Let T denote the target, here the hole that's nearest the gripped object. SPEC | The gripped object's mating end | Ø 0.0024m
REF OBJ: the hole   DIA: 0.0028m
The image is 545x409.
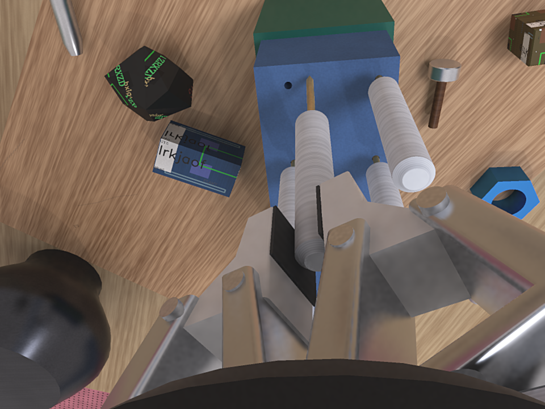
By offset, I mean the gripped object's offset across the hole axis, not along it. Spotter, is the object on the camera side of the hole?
Yes
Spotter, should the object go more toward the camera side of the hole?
No
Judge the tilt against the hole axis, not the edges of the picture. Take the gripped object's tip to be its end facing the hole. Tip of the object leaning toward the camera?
Yes
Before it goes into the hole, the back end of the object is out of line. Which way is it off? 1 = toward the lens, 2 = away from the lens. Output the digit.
2
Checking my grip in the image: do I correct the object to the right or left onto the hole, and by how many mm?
Left, 7.3 mm
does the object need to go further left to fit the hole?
yes
